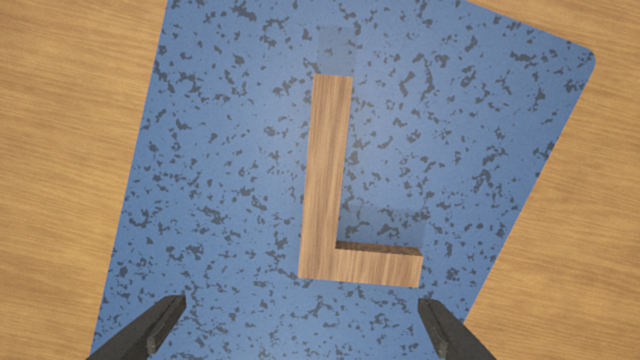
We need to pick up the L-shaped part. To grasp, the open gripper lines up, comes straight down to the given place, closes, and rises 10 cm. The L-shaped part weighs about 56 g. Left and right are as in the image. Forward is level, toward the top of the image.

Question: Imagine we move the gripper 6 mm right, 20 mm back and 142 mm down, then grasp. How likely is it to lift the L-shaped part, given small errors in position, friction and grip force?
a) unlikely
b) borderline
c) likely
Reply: b
